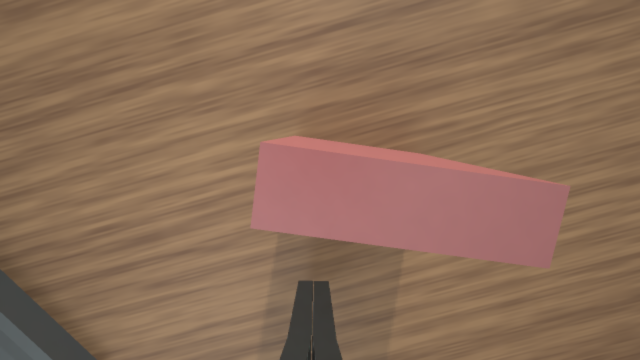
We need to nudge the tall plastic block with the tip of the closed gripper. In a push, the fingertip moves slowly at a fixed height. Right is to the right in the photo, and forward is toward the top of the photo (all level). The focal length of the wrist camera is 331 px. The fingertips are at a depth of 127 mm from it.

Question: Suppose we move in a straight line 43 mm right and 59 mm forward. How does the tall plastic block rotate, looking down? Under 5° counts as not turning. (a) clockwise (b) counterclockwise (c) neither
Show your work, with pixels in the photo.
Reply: The push goes from (313, 297) to (432, 143).
In the photo, it goes mostly up.
The center of mass is at (370, 175). Projected to the push's height, it's at (359, 165).
The push's line passes right of the center of mass.
Pushing up, right of the center of mass, turns it counterclockwise.
Answer: b

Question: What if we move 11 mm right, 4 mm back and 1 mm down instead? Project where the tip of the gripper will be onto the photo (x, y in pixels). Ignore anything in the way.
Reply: (342, 306)

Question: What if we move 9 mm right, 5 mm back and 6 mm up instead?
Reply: (336, 317)
